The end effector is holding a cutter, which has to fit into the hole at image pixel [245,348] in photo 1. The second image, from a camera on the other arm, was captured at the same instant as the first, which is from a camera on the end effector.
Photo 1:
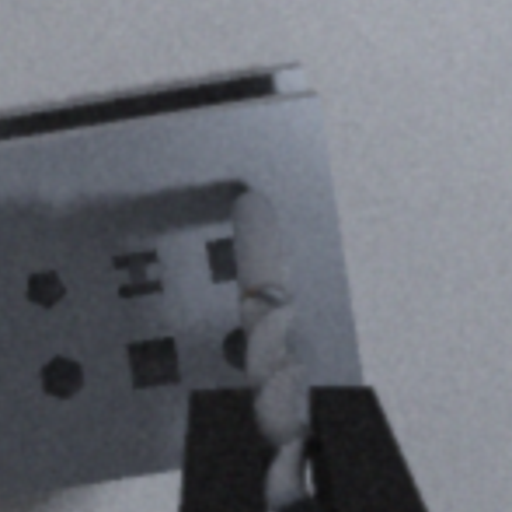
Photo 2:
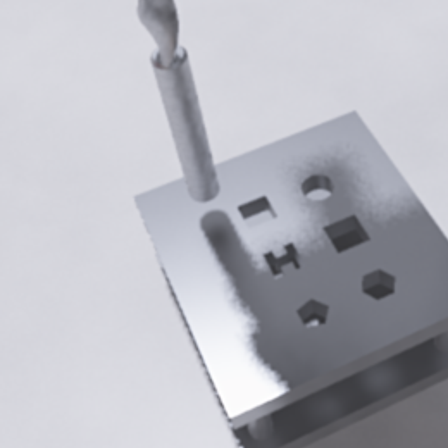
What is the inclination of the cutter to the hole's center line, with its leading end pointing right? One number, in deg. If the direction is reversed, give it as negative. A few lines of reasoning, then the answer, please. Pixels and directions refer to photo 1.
Leading end at [253, 211]
50 mm back along its center line: [272, 348]
If it were straight, that would be at [290, 345]
The difference has a component of 18.7 px left
At about 9.06 px/mm, that's 18.7 / 9.06 = 2.1 mm
Its back end leans asin(2.1 / 50) = 2° that way, so its leading end points right
So: 2
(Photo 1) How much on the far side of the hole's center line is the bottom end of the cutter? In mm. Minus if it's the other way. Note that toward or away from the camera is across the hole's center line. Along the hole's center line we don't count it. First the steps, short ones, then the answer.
Photo 1: leading end at [253, 211], hole at [245, 348]
Photo 2: leading end at [204, 191], hole at [317, 187]
Let g be the gap along the axis, d the offset away from photo 1's camera, and s the offset to the right in photo 1
s ≈ 5.7 mm
In photo 1 it looks -18.5 mm out along the axis: 0.38 g + 0.92 d - 0.03 s = -18.5
In photo 2 it looks 1.6 mm out along the axis: 0.65 g + 0.31 d + 0.7 s = 1.6
Solving: g = 7.3 mm, d = -22.9 mm
So: -22.9
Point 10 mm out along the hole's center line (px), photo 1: [250, 375]
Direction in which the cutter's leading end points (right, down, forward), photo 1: [0.06, -0.15, 0.99]
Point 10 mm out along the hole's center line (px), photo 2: [313, 156]
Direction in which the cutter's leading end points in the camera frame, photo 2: [0.04, 0.58, 0.81]
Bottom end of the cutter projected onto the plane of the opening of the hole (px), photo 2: [210, 213]
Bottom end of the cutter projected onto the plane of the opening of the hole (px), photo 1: [249, 197]
